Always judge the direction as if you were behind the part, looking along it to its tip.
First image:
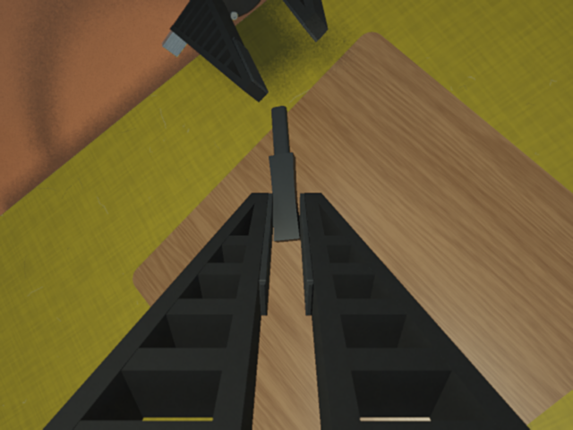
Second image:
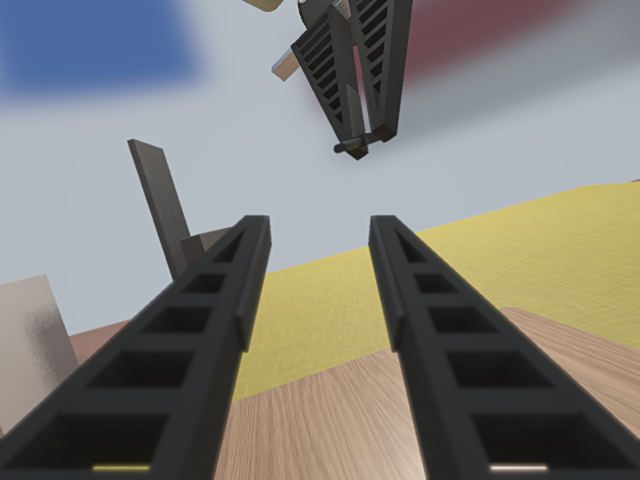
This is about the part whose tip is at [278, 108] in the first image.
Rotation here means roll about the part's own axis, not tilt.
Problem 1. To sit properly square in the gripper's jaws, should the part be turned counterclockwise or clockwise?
clockwise
